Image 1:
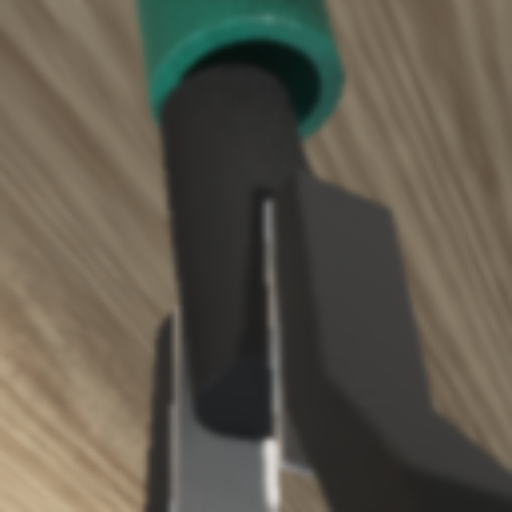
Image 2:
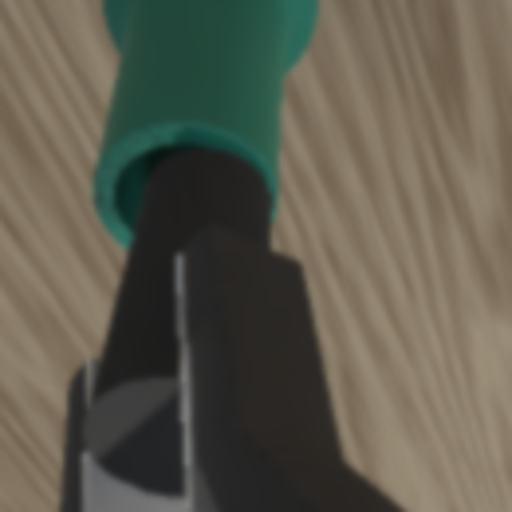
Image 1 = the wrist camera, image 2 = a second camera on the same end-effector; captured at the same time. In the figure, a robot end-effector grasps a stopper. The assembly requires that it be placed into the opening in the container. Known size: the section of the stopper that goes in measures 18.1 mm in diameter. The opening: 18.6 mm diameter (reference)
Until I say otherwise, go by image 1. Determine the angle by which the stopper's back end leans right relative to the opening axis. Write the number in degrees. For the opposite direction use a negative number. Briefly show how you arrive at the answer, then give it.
Tip at x=224, y=114
30 mm back along its center line: x=266, y=313
If it were straight, that would be at x=260, y=312
The difference has a component of 4.9 px right
At about 9.19 px/mm, that's 4.9 / 9.19 = 0.5 mm
Its back end leans asin(0.5 / 30) = 1° that way, so its tip points left
So: 1
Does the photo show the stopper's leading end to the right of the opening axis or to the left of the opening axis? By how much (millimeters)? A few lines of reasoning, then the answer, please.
Tip at x=224, y=114, opening at x=248, y=95
Gap along the axis ≈ 1.3 mm
Pushed straight in, it lands at x=222, y=106
Its miss has a component of 26.8 px left
Scale that way ≈ 8.09 px/mm
Offset = 26.8 / 8.09 = 3.3 mm
So: 3.3 mm left
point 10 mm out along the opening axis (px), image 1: x=260, y=155
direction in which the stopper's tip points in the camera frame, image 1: [-0.16, -0.81, 0.56]
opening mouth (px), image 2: x=184, y=201
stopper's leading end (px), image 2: x=208, y=200
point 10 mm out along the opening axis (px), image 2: x=177, y=252
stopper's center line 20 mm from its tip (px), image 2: x=193, y=306
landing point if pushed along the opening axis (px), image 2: x=208, y=194
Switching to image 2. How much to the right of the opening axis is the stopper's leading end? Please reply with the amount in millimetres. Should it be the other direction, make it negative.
3.0
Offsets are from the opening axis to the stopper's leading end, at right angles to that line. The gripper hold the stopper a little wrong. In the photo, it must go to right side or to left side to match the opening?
Left side
